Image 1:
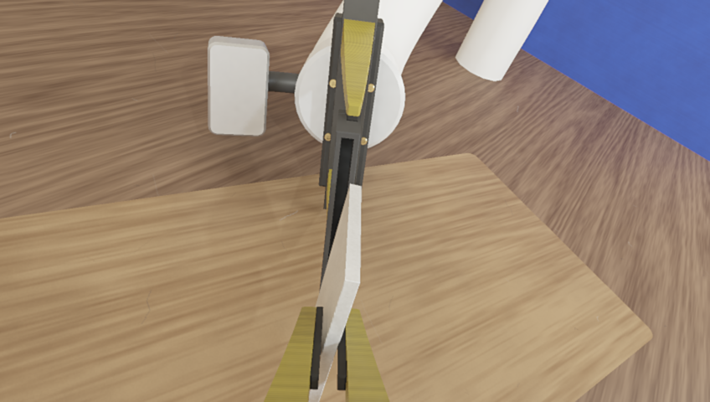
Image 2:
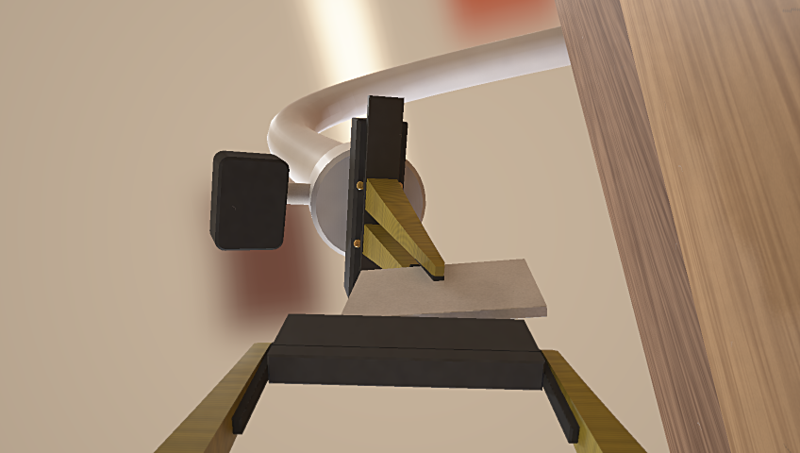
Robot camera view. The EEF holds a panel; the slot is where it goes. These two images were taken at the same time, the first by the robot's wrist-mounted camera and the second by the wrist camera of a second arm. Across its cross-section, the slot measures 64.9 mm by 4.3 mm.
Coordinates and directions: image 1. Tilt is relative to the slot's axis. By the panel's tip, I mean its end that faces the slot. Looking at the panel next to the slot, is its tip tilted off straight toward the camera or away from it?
Its tip is tilted off toward the camera.
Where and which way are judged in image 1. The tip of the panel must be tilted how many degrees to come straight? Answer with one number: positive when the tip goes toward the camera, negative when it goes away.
-4°
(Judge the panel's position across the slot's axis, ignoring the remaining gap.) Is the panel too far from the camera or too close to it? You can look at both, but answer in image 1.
Too far from the camera, by 11 mm.
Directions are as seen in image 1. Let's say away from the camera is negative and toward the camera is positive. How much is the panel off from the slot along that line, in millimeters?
-11 mm
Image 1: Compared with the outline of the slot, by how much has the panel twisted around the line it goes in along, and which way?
Clockwise, 7°.
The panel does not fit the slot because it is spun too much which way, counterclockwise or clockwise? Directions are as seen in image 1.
clockwise
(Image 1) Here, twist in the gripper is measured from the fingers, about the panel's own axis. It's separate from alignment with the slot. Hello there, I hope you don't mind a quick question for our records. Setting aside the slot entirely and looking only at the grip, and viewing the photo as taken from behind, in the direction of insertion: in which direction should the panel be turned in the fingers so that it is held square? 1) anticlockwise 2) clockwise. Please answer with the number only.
1
